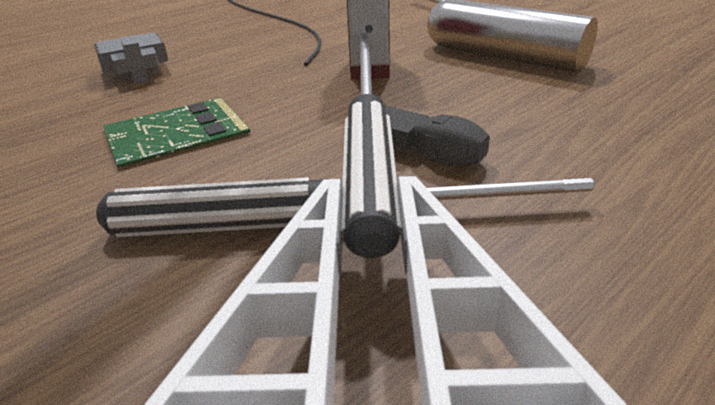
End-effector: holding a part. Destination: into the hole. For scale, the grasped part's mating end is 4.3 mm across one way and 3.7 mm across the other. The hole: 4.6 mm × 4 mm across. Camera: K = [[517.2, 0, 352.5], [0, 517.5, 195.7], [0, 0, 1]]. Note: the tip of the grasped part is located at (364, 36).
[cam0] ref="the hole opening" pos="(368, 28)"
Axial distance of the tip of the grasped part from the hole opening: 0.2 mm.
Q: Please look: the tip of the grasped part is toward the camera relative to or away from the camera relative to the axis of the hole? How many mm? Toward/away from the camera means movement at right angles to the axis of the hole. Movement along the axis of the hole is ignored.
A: Away, 3.6 mm
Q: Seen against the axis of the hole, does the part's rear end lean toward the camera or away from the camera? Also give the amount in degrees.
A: Away, 1.5 degrees
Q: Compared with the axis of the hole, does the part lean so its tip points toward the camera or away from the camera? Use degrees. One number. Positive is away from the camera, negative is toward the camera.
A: -1.5
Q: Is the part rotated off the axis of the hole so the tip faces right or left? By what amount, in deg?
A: 0.0 degrees
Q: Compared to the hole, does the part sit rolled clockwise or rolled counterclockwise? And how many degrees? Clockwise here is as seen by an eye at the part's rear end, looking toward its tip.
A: Unclear from this view: somewhere between 21.0 degrees clockwise and 6.0 degrees counterclockwise. A closer look or another angle would help.
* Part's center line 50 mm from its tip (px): (365, 73)
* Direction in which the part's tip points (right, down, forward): [0.01, -0.57, 0.82]
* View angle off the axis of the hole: 15.7 degrees
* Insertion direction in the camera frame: [0.01, -0.55, 0.83]
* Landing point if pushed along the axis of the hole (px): (364, 36)
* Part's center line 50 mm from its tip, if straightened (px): (365, 71)
